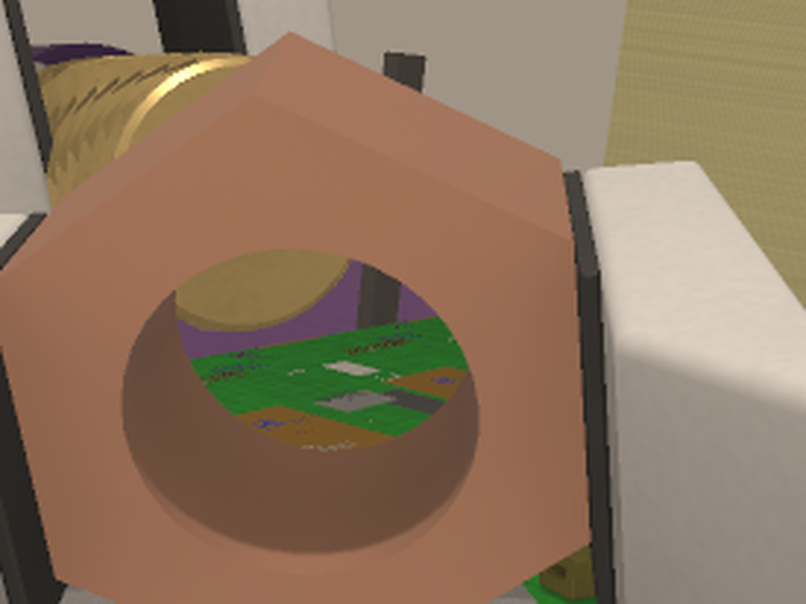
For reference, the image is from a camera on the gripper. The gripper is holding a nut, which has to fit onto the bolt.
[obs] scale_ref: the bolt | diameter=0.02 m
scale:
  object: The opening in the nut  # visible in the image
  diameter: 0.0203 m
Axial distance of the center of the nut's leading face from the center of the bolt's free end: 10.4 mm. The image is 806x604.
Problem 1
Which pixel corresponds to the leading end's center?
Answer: (327, 313)

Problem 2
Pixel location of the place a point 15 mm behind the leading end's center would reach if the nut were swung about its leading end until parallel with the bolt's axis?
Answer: (425, 349)

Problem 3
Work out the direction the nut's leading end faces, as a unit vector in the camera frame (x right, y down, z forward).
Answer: [0.01, -0.45, 0.89]

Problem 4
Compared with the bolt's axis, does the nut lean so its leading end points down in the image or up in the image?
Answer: Up

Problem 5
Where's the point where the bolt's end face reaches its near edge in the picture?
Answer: (124, 159)

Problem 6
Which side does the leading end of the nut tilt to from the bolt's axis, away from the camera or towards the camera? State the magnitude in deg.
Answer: Away, 23.1°

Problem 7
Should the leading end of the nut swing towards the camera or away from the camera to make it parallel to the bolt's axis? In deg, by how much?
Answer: Towards, 23.1°

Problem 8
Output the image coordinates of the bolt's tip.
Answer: (246, 197)

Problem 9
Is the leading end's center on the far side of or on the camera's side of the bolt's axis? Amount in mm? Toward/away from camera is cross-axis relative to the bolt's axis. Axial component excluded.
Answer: Far side, 3.9 mm

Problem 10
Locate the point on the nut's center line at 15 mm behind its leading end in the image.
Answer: (304, 405)

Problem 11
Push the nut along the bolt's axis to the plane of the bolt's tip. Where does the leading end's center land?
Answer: (273, 293)

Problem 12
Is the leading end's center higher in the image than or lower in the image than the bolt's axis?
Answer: Lower

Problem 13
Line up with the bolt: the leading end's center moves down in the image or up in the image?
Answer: Up
